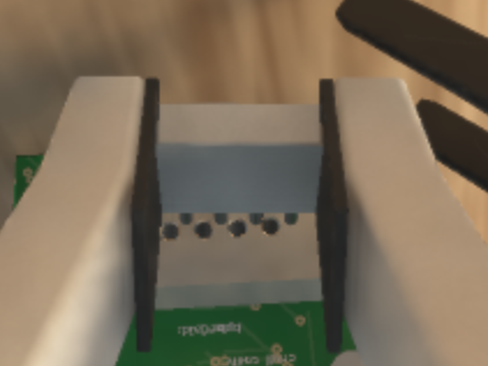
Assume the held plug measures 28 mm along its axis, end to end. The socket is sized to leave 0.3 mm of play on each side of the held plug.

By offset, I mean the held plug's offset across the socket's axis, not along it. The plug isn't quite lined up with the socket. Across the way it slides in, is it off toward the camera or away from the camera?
toward

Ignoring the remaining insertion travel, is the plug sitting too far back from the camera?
No.

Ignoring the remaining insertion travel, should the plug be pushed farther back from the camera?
Yes.

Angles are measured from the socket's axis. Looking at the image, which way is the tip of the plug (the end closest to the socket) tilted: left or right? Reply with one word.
right

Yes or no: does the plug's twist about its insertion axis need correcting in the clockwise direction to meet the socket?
No

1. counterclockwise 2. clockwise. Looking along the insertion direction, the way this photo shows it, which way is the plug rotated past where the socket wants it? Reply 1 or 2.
2

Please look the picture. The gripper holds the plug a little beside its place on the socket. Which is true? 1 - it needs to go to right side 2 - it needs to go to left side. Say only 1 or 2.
2

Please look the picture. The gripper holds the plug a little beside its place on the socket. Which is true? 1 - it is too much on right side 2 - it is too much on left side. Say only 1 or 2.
1
